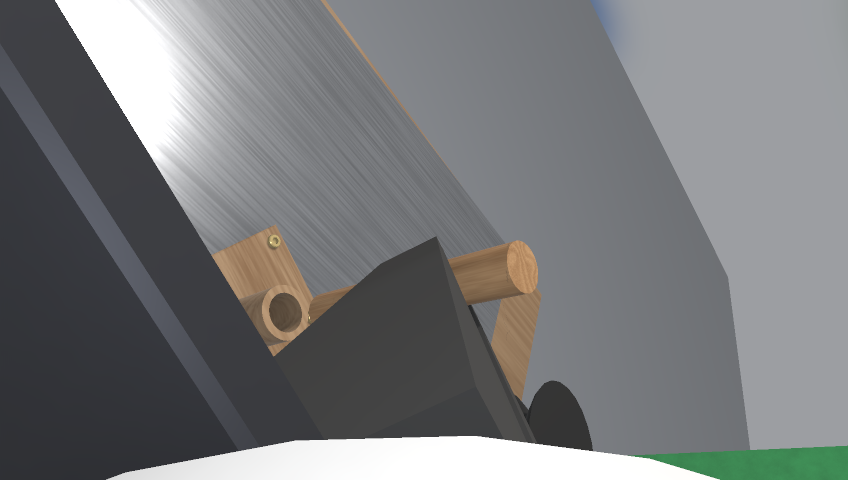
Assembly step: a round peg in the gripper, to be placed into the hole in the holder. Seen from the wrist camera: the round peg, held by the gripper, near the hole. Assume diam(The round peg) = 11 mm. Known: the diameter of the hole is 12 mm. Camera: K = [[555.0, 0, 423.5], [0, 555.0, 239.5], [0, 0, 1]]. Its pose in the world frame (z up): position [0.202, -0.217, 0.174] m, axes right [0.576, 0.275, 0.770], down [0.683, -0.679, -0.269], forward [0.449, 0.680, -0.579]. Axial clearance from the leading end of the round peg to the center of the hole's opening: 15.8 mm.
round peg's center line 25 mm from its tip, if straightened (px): (390, 294)
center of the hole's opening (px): (286, 312)

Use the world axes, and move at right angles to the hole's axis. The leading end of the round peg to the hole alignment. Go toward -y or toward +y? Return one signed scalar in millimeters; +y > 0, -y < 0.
1.9

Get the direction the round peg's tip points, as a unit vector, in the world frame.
[0.04, 0.09, -0.99]
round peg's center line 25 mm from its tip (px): (384, 299)
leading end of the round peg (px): (325, 313)

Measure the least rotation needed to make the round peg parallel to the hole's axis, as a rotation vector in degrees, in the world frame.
[-5, 2, 0]

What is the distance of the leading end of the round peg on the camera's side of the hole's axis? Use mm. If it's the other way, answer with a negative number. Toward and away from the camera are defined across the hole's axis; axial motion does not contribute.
-0.3

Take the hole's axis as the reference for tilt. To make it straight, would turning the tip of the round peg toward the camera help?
Yes

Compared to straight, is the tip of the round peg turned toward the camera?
No
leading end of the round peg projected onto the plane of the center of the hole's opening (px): (289, 323)
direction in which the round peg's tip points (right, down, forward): [-0.72, 0.23, 0.66]
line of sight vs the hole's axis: 39 degrees

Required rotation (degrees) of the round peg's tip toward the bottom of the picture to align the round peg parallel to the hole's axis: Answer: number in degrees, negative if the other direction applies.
2

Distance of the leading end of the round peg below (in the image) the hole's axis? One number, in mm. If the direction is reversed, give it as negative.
3.4
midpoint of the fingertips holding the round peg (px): (426, 281)
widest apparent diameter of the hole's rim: 40 px
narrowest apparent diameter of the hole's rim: 32 px
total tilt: 6 degrees
